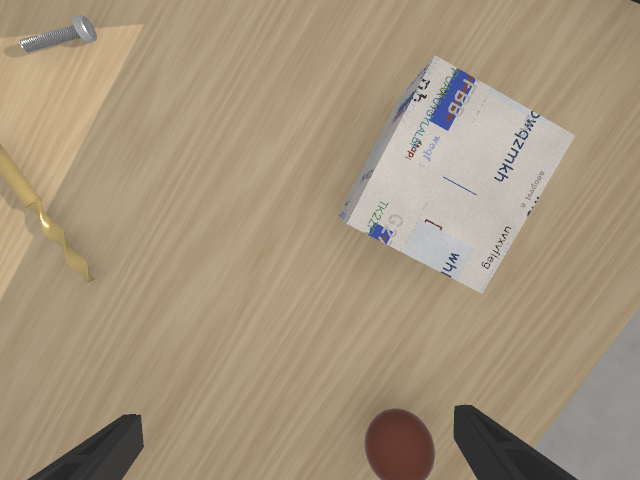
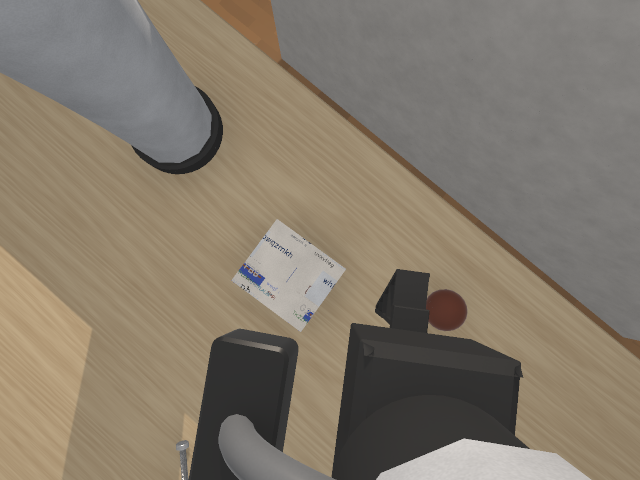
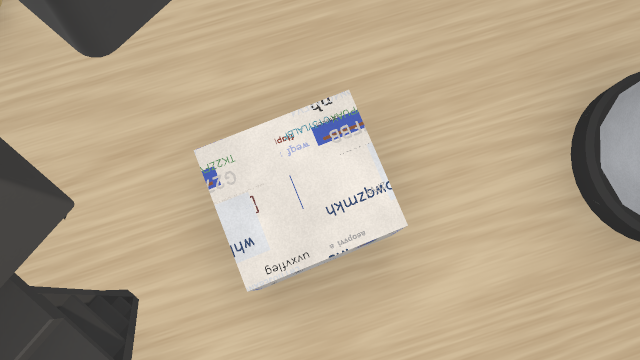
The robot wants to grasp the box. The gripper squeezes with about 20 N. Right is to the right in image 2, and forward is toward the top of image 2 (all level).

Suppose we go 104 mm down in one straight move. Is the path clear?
No
